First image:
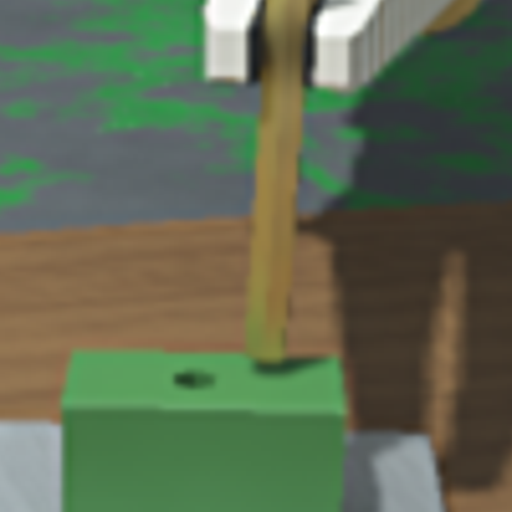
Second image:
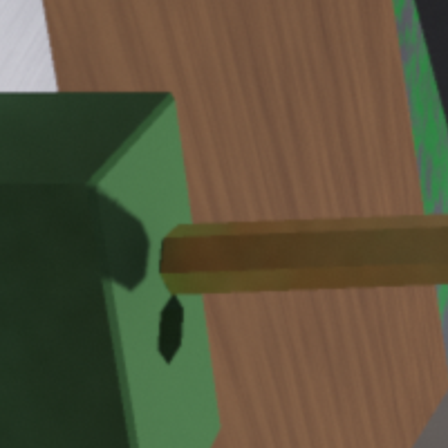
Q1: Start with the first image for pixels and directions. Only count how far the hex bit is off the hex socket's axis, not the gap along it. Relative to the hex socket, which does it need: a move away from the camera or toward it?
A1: toward
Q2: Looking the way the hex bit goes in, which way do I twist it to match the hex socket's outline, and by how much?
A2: Counterclockwise, 7.7°
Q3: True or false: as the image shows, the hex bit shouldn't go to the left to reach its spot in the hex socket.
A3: False
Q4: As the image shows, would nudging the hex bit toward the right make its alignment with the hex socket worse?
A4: Yes
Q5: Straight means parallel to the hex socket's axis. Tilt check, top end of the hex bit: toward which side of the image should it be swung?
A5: Left
